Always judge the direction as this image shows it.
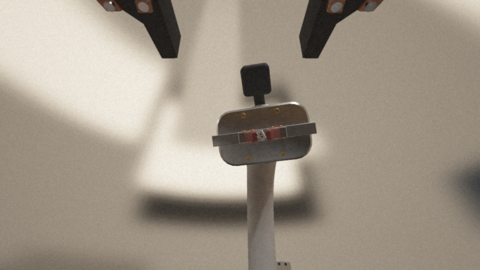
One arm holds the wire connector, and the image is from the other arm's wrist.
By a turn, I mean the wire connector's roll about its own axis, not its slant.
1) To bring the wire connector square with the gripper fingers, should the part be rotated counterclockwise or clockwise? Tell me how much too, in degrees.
22° clockwise
